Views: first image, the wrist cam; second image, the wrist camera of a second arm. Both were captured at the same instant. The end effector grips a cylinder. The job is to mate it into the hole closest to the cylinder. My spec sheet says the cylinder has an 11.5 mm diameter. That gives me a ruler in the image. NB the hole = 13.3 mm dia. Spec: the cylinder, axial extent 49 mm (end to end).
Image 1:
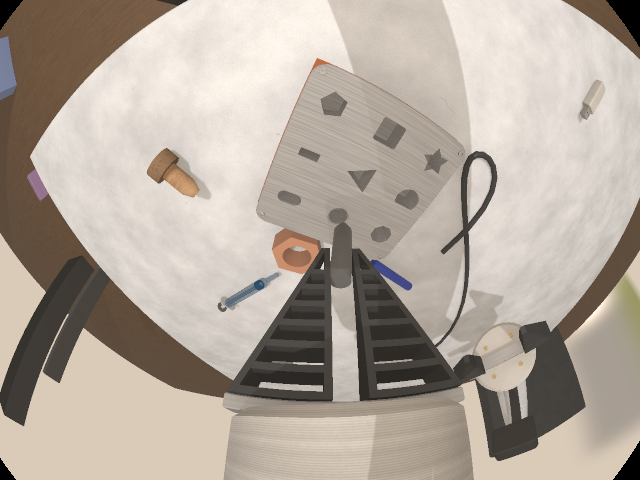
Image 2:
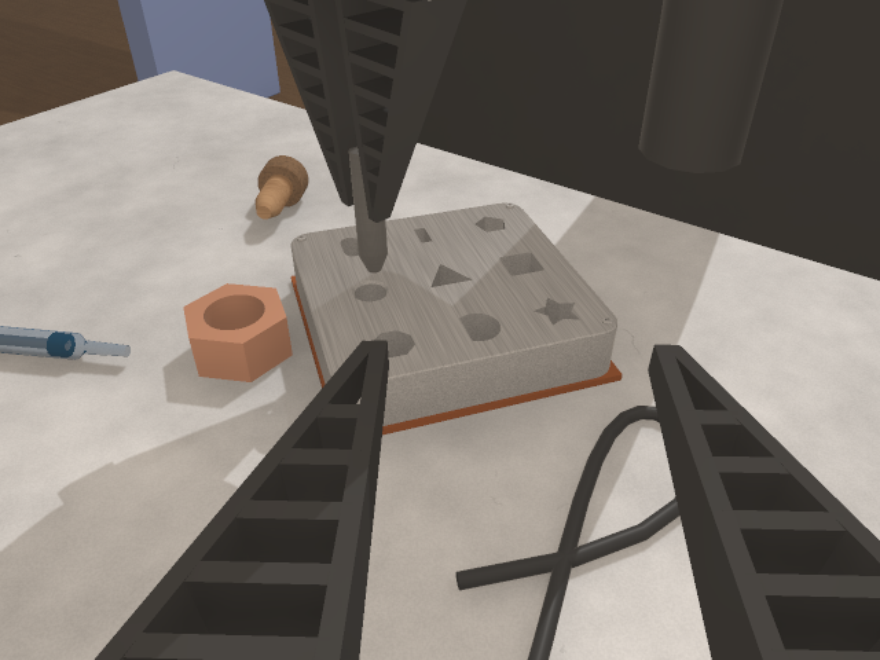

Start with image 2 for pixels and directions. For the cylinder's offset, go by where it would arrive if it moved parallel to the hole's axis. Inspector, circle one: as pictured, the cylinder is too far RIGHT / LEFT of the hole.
Right

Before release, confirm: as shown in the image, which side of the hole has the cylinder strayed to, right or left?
Right

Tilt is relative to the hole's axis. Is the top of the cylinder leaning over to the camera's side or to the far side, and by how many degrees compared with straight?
To the far side, 6 degrees.

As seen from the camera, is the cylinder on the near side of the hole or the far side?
near

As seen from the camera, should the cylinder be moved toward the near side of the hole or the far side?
far

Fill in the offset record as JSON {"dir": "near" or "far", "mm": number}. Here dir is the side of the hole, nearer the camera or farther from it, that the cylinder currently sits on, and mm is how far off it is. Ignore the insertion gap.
{"dir": "near", "mm": 1.6}
